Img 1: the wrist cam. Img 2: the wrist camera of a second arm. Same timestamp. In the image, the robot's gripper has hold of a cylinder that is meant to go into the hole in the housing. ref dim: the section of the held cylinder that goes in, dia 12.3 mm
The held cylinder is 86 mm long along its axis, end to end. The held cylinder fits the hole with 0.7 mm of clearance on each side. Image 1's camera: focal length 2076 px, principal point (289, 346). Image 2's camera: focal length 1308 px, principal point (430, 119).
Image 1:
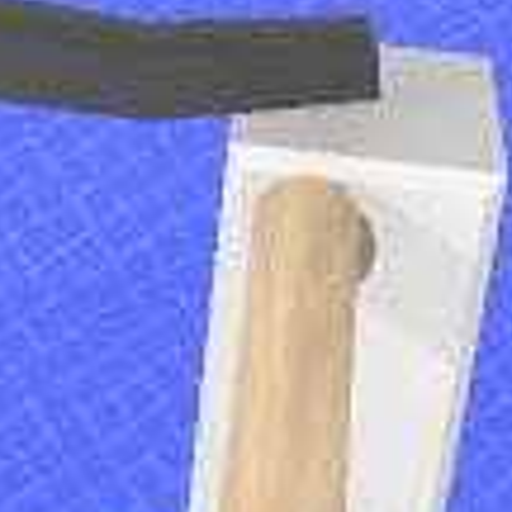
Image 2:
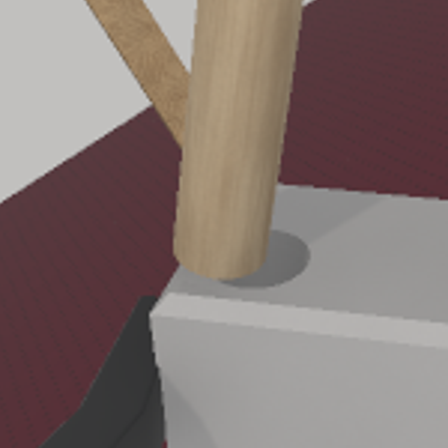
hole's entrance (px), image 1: (317, 247)
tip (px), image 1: (307, 218)
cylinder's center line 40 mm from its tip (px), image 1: (287, 461)
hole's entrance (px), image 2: (258, 258)
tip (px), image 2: (220, 249)
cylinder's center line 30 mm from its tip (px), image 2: (244, 53)
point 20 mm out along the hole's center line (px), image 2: (247, 127)
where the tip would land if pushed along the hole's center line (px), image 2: (221, 261)
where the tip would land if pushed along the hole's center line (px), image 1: (307, 211)
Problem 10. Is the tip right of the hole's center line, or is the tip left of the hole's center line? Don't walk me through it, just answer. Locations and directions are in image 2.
left
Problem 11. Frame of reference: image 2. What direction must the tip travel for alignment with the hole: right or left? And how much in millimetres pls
right, 4.9 mm
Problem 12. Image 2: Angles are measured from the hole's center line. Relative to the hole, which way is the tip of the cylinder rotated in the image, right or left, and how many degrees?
Left, 10 degrees
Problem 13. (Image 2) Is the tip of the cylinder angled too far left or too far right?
Too far left
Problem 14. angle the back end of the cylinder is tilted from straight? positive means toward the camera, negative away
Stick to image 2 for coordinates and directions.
+5°
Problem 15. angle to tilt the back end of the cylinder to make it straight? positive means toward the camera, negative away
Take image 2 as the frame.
-5°
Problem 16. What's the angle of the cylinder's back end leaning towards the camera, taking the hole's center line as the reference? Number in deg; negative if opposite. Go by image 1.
-11
